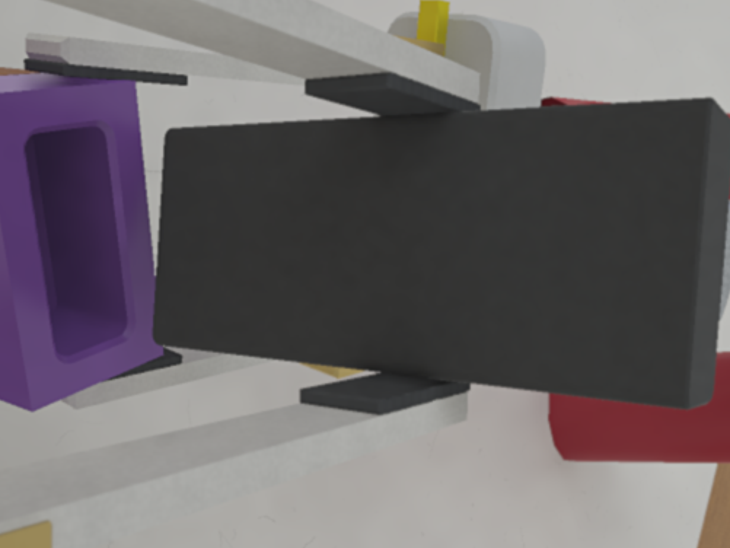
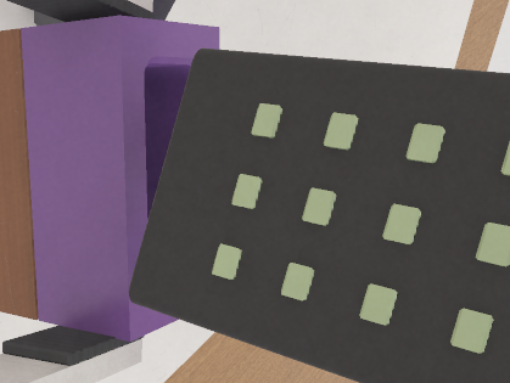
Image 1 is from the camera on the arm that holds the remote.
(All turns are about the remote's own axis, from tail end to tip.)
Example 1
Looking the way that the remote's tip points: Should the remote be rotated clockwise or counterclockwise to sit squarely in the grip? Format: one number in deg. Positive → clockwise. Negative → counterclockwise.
-4
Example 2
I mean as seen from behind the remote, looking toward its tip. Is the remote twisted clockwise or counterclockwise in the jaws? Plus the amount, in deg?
Clockwise, 4°
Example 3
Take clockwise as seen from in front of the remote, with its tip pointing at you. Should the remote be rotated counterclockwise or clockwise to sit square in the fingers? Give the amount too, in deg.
Clockwise, 4°
